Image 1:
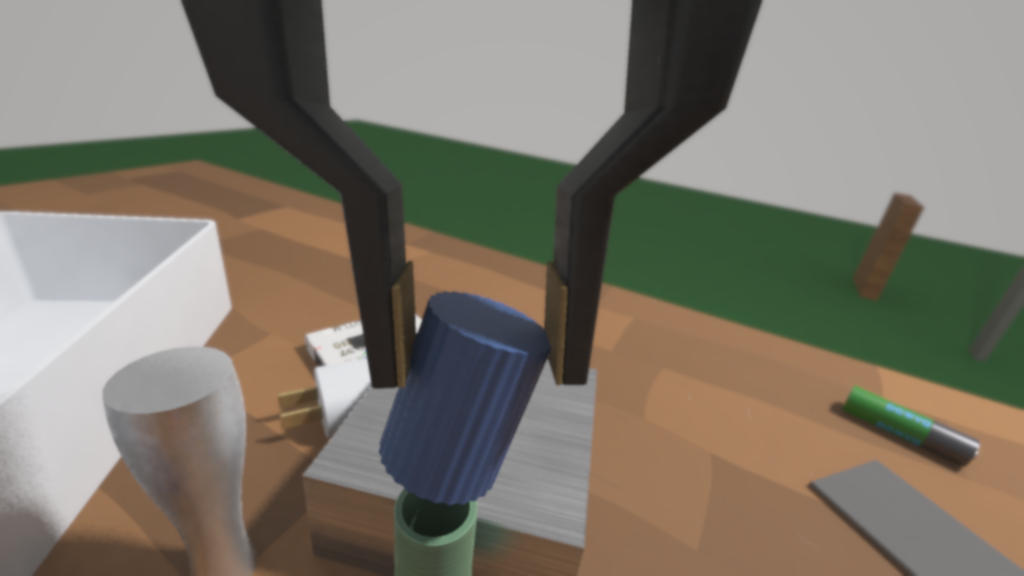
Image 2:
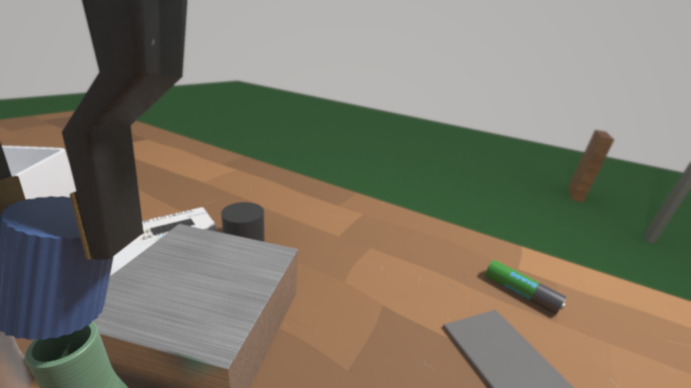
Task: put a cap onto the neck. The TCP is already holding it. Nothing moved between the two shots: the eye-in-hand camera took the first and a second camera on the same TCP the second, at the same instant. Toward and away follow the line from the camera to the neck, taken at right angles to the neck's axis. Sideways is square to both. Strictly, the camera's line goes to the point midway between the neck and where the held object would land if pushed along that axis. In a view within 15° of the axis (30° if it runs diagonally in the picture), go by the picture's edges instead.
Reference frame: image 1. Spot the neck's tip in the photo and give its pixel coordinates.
(436, 506)
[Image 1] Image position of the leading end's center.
(438, 457)
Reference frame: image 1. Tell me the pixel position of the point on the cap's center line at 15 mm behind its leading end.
(466, 386)
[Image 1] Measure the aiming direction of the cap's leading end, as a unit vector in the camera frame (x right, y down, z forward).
[-0.35, 0.90, 0.25]
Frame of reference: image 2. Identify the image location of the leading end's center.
(53, 308)
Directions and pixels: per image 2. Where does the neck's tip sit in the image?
(62, 340)
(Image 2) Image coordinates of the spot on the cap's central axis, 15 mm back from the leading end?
(60, 260)
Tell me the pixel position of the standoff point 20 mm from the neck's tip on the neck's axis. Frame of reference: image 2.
(38, 285)
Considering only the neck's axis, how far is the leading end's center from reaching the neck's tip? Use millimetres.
11 mm
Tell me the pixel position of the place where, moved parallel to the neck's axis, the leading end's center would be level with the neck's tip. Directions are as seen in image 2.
(65, 337)
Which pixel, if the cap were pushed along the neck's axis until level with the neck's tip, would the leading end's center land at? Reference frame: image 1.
(437, 500)
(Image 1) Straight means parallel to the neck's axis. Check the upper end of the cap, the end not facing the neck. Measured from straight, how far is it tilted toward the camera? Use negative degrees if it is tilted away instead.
-9°
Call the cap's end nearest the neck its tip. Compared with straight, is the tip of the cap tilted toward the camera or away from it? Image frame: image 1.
The tip is tilted 9° toward the camera.
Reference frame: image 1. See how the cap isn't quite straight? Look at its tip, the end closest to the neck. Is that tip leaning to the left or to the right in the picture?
Left
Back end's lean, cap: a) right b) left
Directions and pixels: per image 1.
a
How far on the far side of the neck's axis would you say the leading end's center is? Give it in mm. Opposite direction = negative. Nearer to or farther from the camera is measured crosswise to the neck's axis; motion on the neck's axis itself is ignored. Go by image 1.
1
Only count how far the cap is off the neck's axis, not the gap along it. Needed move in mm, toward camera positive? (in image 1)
1 mm
